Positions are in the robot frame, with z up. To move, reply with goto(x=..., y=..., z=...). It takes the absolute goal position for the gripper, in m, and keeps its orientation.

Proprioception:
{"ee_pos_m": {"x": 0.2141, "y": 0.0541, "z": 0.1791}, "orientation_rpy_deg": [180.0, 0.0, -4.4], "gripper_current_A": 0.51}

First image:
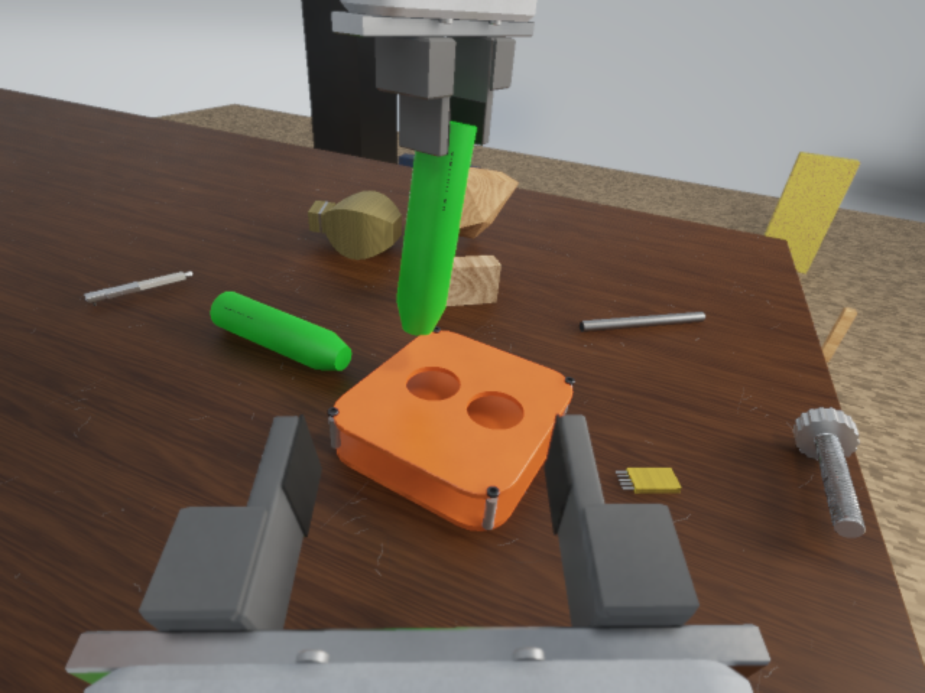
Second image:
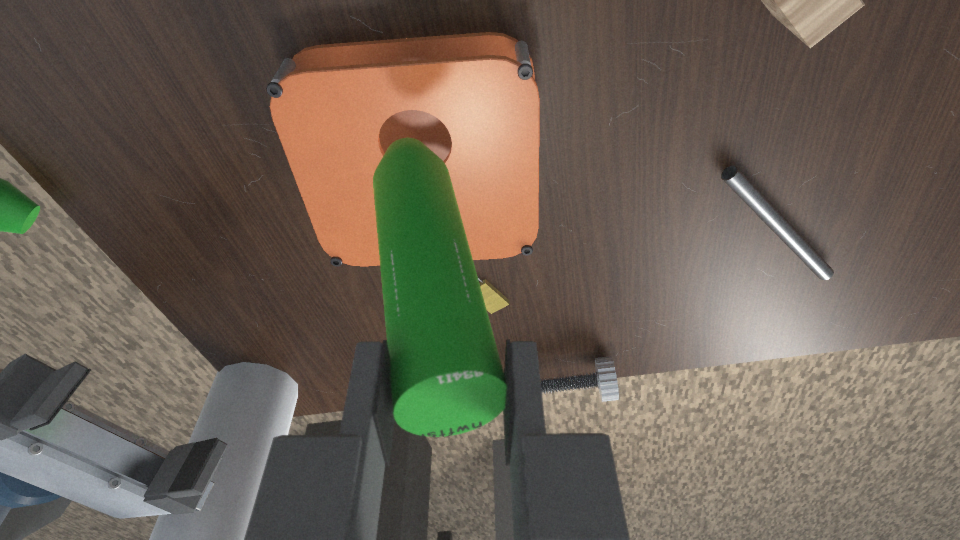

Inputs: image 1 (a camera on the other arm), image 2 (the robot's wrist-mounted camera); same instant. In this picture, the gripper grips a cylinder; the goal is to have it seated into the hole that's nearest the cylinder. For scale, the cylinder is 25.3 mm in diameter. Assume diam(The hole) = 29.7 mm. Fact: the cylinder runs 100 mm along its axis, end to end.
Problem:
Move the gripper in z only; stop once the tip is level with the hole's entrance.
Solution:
goto(x=0.2141, y=0.0541, z=0.1502)
